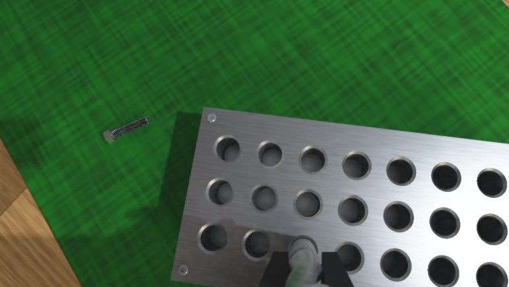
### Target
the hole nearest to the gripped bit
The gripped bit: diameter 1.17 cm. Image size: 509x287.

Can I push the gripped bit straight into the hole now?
Yes. It's lined up and straight, so guide it straight in.
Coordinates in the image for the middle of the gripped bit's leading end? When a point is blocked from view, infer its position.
(302,251)
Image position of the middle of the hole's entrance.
(302,251)
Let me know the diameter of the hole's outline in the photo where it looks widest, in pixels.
27 px
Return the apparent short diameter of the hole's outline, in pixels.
25 px
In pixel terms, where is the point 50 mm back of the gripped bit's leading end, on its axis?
(304,268)
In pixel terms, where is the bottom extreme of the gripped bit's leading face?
(302,261)
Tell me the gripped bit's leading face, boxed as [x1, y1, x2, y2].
[292, 240, 312, 261]
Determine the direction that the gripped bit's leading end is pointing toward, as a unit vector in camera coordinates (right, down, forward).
[0.03, 0.24, 0.97]
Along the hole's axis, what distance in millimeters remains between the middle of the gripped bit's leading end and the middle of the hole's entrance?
Hard to tell when looking along the axis: roughly 0 to 7 mm. A side view would help.
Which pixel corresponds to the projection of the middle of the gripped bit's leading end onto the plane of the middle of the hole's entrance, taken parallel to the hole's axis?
(302,250)
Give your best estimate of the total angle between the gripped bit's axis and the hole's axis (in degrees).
0.3°
